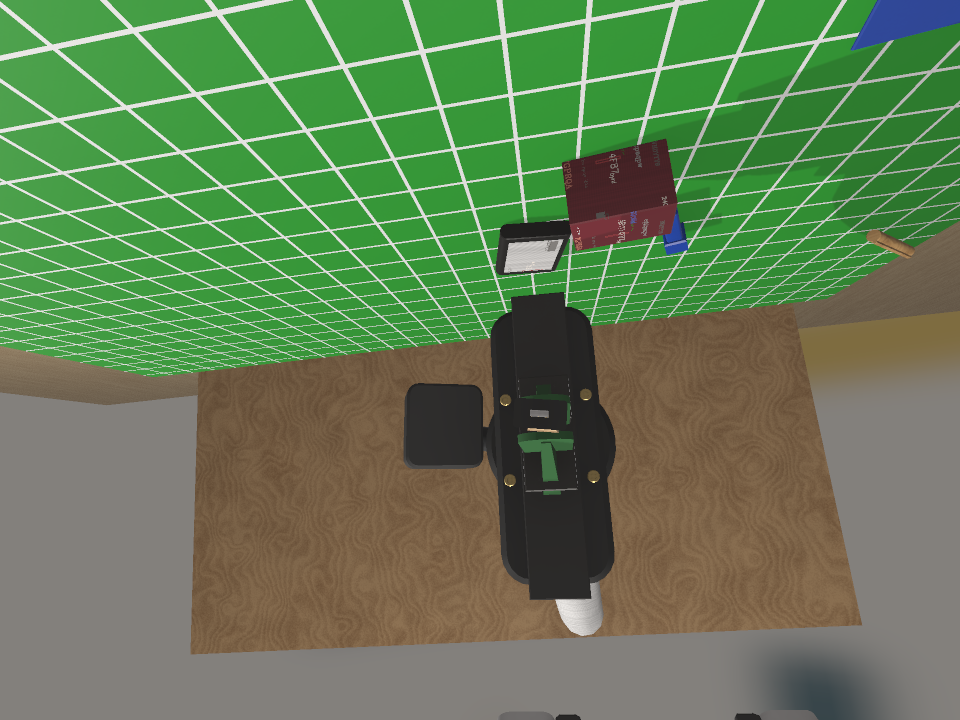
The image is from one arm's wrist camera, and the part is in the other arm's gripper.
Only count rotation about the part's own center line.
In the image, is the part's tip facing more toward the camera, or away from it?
Toward
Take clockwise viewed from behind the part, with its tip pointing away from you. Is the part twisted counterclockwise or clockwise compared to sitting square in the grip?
Counterclockwise
